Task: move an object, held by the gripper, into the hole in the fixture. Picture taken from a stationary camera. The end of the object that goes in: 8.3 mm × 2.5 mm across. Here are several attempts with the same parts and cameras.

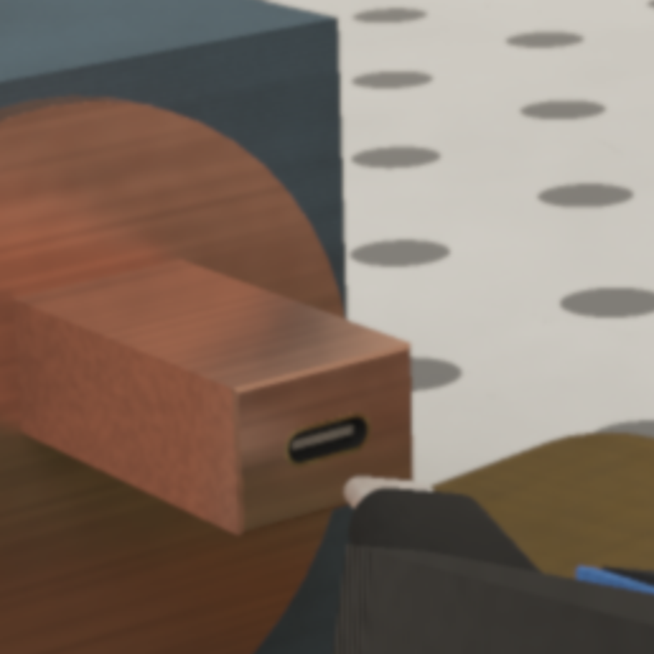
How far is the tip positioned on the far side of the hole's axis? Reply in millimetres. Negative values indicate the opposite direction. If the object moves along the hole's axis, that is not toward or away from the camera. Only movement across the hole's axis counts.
2.2
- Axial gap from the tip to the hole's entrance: 7.7 mm

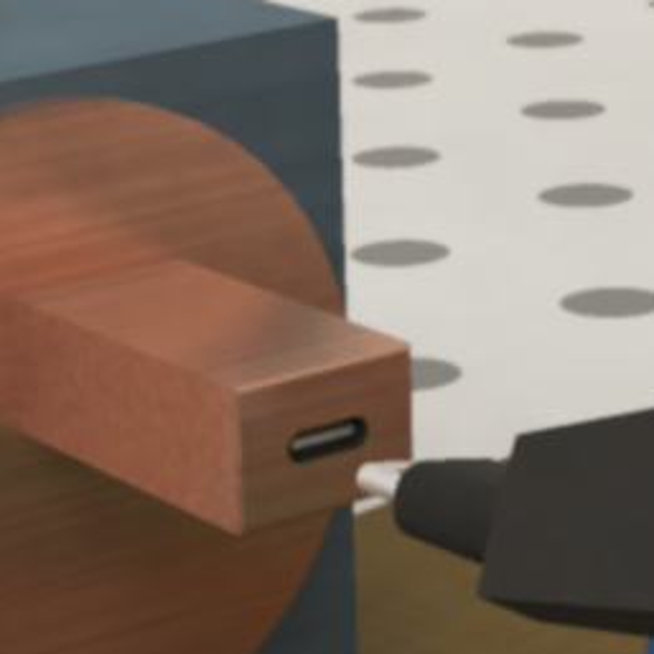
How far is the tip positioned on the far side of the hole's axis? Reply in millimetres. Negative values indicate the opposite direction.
-1.5
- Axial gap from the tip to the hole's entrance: 11.8 mm

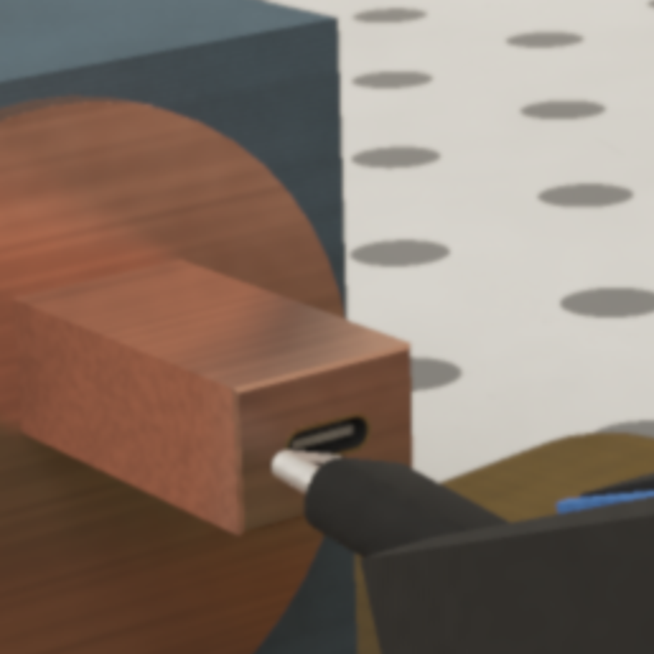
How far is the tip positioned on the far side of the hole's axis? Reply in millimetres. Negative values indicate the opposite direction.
-4.7
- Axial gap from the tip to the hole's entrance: 4.5 mm

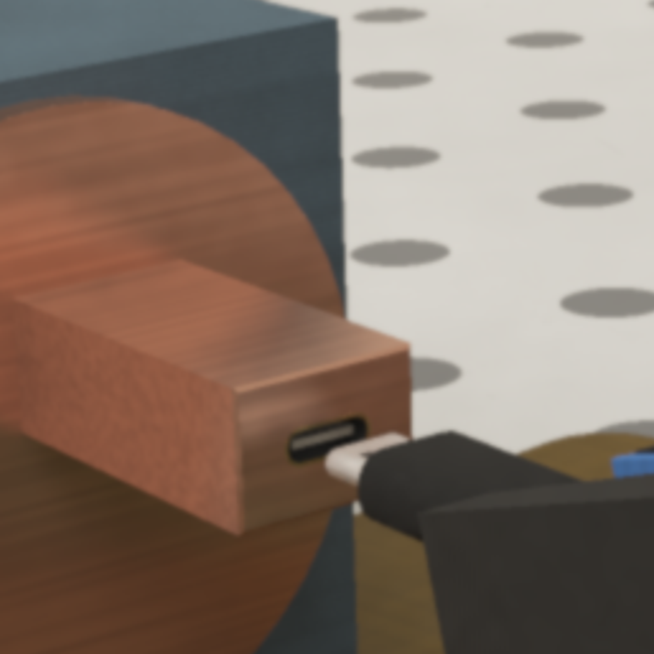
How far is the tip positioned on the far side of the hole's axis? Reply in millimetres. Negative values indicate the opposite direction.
0.0
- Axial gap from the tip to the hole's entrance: 5.2 mm
